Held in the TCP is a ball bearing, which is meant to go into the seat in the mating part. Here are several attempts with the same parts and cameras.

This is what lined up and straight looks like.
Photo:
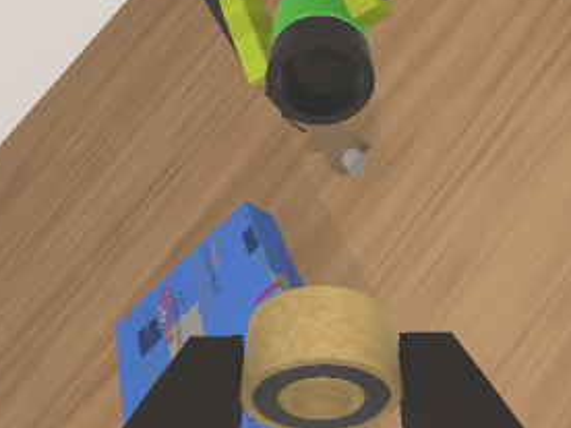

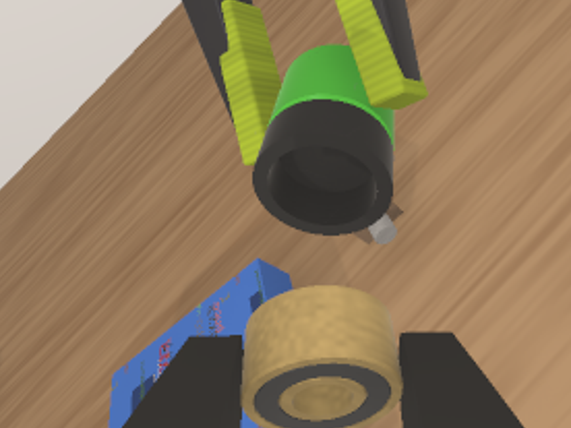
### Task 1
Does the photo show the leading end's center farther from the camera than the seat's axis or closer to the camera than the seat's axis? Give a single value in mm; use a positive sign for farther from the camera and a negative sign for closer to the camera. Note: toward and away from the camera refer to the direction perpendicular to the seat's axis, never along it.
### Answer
-1

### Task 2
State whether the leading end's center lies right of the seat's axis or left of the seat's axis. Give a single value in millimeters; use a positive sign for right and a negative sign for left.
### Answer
3

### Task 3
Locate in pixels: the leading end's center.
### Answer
[319, 329]

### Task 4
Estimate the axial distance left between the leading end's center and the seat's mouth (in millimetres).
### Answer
25 mm

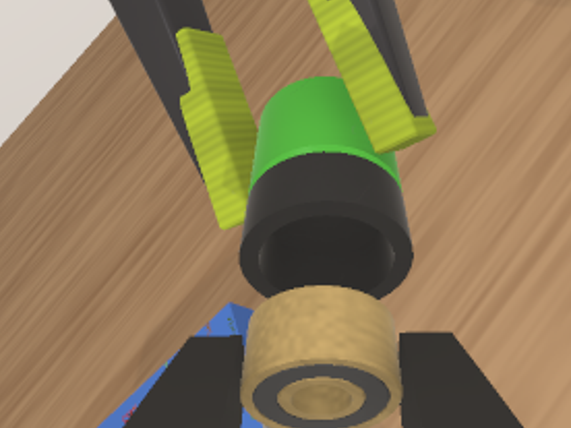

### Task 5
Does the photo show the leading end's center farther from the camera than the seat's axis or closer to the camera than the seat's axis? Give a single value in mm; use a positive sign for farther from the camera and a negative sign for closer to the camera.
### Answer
2

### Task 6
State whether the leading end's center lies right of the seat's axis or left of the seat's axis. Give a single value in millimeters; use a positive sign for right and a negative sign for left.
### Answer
-1

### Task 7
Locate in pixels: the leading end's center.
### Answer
[321, 329]

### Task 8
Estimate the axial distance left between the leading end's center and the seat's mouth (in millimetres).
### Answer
9 mm

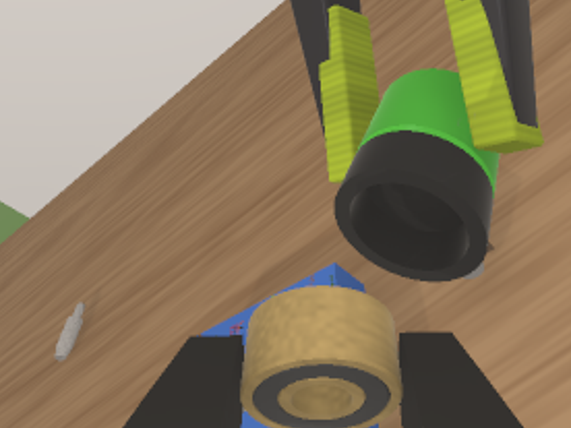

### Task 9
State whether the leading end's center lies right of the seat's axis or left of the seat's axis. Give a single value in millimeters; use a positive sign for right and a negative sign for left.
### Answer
-7

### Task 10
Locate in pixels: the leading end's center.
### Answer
[321, 329]

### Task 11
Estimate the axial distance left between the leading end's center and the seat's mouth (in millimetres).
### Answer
20 mm

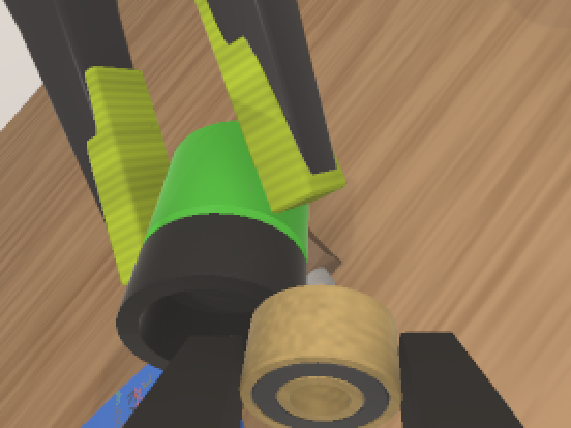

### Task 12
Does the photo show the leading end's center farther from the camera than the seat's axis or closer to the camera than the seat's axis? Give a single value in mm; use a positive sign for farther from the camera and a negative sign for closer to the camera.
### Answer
-3

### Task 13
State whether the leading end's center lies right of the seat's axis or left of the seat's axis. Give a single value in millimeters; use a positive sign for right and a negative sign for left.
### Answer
14

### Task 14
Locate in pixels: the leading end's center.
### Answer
[323, 330]

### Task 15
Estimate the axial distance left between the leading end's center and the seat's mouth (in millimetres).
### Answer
1 mm

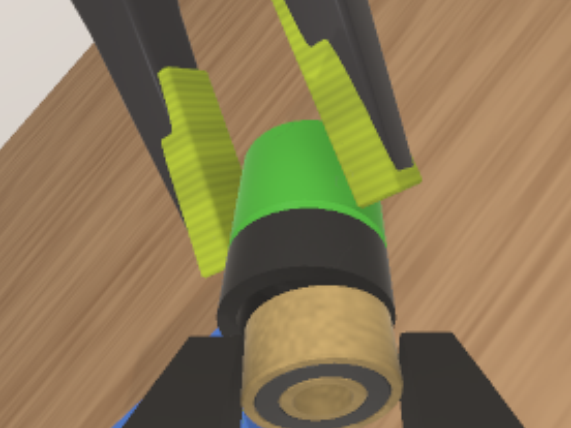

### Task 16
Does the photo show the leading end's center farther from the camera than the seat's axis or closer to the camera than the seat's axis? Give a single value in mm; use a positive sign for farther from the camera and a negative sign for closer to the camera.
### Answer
-3

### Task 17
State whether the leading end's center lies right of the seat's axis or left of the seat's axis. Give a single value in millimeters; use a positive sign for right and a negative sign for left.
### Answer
2

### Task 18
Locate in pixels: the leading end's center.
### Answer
[318, 329]

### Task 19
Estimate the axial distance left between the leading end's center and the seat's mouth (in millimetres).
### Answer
3 mm

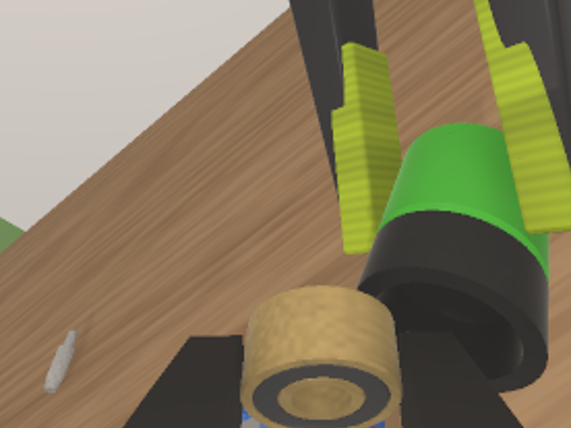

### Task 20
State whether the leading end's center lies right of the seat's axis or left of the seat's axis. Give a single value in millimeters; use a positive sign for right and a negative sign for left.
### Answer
-15

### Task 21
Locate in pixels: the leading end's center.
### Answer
[321, 329]

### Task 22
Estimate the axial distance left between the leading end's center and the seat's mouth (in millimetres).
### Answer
5 mm

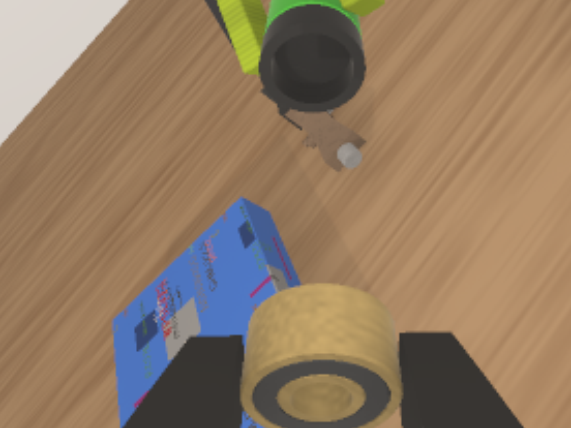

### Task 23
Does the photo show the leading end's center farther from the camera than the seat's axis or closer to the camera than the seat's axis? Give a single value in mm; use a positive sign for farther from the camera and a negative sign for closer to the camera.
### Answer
2

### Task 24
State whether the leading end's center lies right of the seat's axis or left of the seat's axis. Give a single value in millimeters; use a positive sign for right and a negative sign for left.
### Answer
2

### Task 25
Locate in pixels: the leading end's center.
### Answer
[321, 331]

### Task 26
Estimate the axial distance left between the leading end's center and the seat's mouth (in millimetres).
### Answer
60 mm
